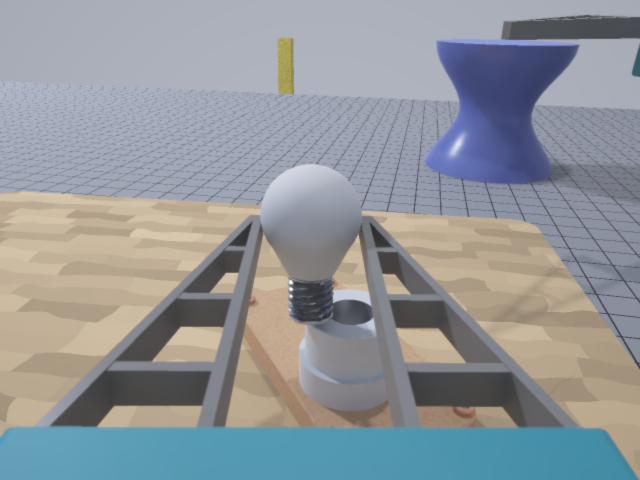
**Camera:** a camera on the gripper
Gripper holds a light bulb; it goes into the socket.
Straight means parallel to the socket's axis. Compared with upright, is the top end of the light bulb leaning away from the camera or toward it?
away
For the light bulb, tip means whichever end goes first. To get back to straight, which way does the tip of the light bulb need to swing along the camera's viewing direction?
Away from the camera
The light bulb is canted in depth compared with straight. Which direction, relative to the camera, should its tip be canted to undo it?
Away from the camera
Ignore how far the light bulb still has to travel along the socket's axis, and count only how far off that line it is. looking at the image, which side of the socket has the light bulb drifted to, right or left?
left
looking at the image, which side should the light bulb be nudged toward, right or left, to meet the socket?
right
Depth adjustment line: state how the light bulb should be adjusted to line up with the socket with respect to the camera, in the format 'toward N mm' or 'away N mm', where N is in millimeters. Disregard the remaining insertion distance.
away 6 mm
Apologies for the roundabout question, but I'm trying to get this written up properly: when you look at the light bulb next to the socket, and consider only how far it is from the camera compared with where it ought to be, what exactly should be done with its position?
Move it farther from the camera
